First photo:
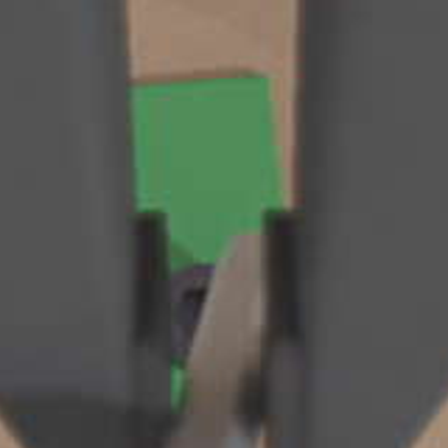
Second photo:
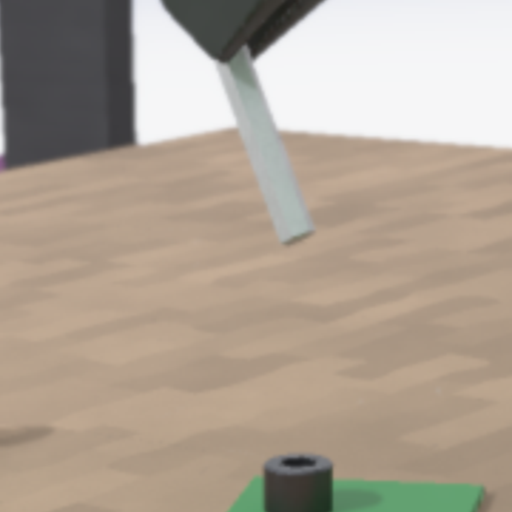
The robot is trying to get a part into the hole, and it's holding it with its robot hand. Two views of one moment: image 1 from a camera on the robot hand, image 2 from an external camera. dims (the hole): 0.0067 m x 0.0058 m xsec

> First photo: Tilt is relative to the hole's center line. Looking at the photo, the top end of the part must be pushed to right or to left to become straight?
right

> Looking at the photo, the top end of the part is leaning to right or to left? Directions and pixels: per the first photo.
left

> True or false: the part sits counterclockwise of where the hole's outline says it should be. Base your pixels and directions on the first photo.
False.

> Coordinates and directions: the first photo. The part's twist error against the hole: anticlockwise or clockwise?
The twist error is clockwise.

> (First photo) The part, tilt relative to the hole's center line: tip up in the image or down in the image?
Up

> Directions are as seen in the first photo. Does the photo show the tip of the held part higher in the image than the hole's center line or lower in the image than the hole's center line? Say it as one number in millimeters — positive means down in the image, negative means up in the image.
-0.1

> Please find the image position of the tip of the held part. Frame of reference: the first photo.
(252, 260)

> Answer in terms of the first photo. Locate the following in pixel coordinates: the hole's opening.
(203, 314)

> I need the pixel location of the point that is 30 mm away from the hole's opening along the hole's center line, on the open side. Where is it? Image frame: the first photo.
(242, 272)

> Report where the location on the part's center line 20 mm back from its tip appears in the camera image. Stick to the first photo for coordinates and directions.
(235, 334)

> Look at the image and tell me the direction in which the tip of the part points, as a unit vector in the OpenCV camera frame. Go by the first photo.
[0.11, -0.30, 0.95]

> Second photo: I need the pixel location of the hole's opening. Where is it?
(298, 462)

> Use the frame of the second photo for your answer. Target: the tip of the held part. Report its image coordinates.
(299, 239)

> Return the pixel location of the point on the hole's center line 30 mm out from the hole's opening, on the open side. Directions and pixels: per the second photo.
(298, 277)

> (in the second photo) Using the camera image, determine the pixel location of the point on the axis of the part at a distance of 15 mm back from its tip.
(265, 148)

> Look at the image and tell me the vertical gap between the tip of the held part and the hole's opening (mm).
35.8

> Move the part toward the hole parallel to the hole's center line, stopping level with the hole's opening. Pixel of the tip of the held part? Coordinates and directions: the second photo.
(299, 462)

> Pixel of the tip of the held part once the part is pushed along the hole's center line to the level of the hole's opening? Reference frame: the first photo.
(204, 312)
